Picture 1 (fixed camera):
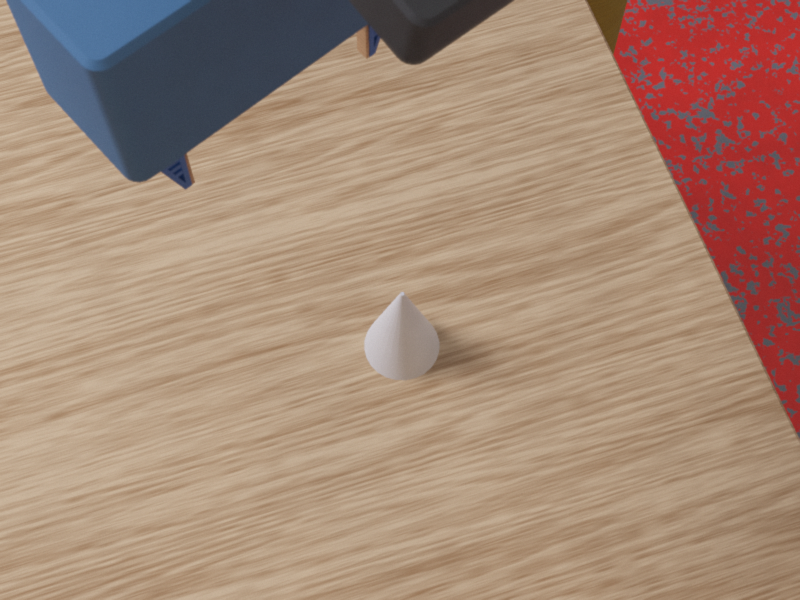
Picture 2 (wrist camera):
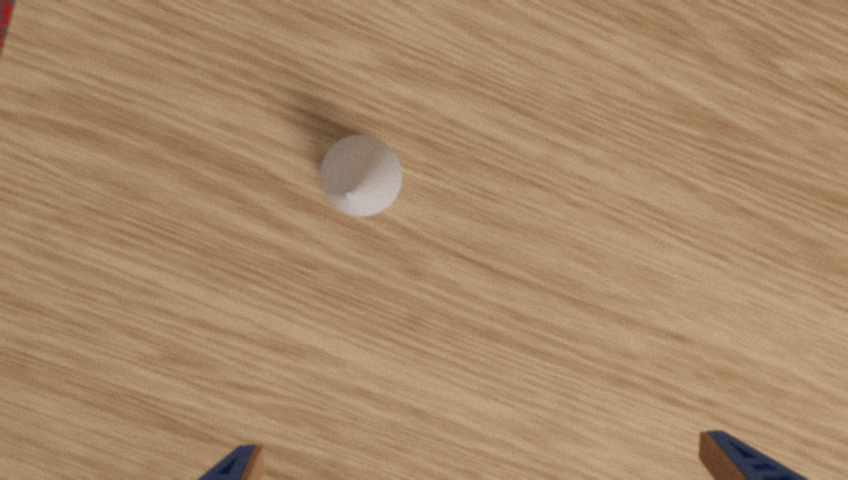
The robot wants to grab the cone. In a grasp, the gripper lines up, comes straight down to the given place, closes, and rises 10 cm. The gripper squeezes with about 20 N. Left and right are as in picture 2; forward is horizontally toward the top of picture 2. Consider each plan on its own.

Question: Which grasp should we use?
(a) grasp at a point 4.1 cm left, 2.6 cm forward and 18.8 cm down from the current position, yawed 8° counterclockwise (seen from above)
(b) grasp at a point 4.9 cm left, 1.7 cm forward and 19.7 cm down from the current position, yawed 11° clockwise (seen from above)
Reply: (a)

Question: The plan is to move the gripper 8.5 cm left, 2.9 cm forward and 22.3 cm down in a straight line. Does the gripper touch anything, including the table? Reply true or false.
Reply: true

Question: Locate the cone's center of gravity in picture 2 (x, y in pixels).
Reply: [358, 180]

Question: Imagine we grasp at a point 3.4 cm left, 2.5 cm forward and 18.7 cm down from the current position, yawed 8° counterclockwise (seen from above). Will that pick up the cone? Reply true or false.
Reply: true

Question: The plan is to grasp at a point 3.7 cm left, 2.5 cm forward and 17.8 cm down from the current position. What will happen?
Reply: It's held firmly, and lifts cleanly.

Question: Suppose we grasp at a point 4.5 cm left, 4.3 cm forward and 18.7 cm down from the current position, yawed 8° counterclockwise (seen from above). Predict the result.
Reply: The fingers miss it, and close on air.

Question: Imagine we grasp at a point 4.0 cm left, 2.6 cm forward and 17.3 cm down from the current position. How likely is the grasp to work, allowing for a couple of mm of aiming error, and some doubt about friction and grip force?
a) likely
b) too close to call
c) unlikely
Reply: a

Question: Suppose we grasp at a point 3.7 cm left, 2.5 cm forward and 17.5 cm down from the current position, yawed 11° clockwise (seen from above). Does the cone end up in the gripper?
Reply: Yes

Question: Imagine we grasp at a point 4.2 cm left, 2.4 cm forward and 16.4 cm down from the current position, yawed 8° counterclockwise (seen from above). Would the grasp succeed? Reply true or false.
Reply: false
